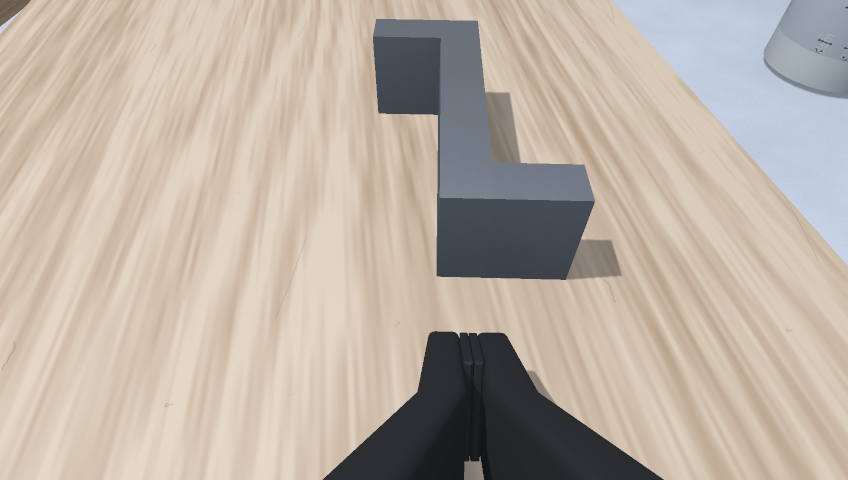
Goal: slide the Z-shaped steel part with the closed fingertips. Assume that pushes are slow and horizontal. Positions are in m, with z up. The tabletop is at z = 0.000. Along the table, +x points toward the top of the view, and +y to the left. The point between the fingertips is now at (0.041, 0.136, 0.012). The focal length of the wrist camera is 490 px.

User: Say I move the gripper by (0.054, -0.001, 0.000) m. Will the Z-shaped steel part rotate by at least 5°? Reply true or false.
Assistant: false
